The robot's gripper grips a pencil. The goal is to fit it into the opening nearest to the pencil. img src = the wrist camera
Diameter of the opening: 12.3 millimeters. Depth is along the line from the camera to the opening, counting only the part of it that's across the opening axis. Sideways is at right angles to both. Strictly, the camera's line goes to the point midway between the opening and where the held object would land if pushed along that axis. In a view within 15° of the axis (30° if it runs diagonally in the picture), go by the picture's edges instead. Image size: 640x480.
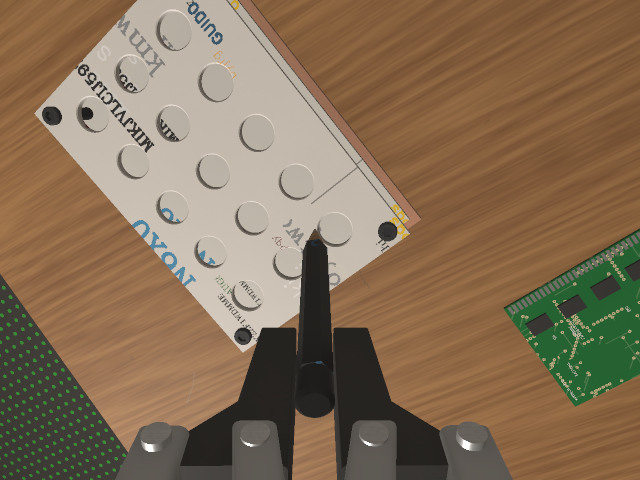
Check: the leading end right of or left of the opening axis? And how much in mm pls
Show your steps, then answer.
Leading end at [315, 229], opening at [334, 229]
Gap along the axis ≈ 1.8 mm
Pushed straight in, it lands at [315, 228]
Its miss has a component of 17.1 px left
Scale that way ≈ 2.79 px/mm
Offset = 17.1 / 2.79 = 6.1 mm
So: Left, 6.1 mm
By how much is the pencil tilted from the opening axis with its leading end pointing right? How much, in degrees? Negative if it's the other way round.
-12
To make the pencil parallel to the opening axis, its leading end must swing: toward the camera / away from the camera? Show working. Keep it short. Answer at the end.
Leading end at [315, 229]
50 mm back along its center line: [314, 302]
If it were straight, that would be at [283, 279]
The difference has a component of 6.3 px away from the camera
At about 3.46 px/mm, that's 6.3 / 3.46 = 1.8 mm
Its tail end leans asin(1.8 / 50) = 2° that way, so its leading end points toward the camera
So: Away
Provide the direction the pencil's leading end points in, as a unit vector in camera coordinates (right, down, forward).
[-0.01, -0.41, 0.91]
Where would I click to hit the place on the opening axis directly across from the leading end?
[334, 231]
